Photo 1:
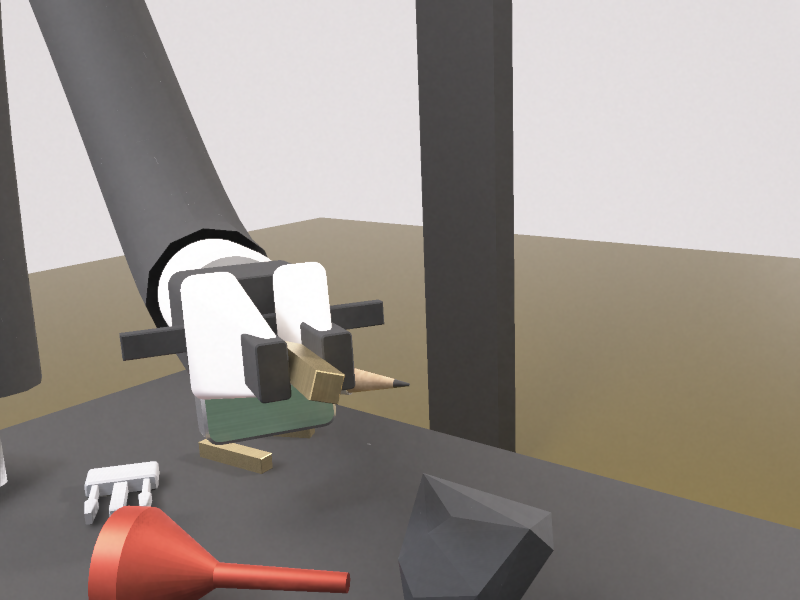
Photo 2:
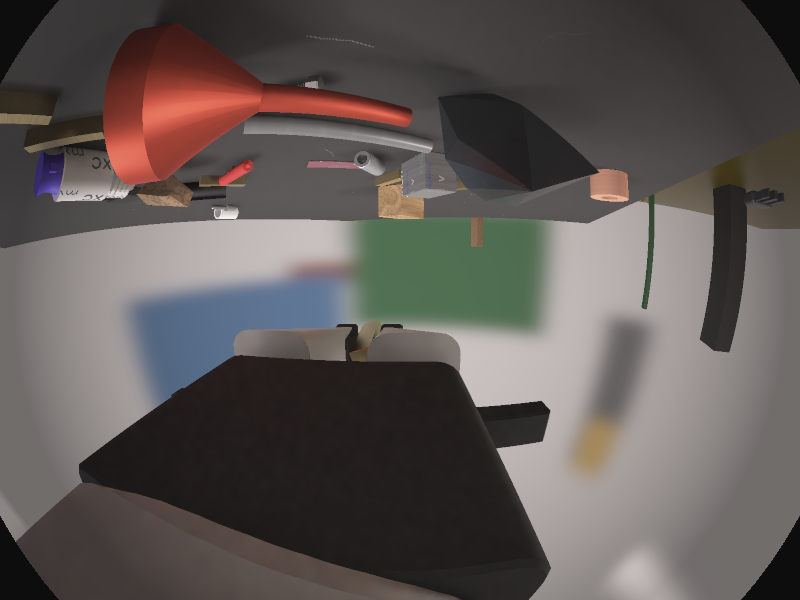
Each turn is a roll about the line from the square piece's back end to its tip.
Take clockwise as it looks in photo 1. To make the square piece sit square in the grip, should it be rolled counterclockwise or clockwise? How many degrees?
Counterclockwise, 18°
